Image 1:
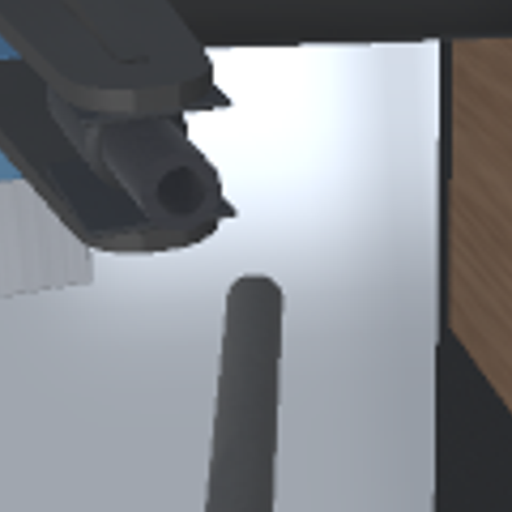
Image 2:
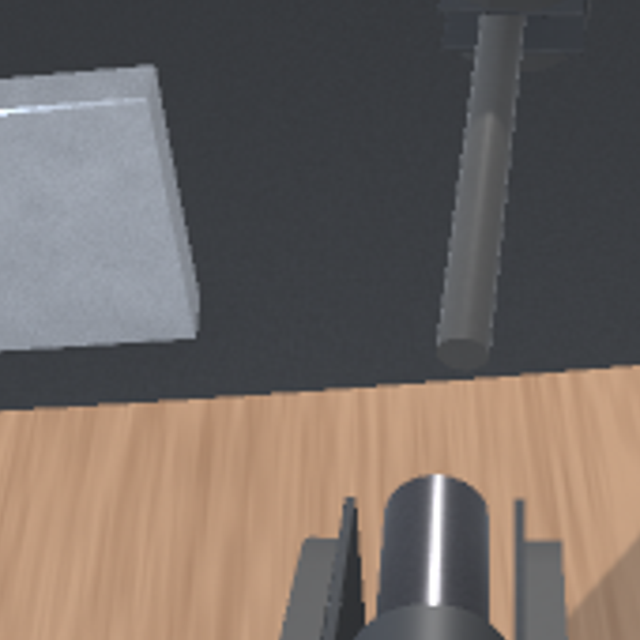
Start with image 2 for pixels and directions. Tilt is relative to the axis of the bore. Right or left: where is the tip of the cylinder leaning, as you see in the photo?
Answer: left
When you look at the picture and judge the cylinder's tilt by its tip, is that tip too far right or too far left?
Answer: The tip is too far left.
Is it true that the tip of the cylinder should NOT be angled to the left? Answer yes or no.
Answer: yes
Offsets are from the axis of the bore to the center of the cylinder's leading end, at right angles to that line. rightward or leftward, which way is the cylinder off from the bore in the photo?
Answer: rightward
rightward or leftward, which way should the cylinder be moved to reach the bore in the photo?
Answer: leftward
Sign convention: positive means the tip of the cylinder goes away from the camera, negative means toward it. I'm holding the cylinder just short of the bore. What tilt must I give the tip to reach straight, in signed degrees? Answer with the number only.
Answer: -21
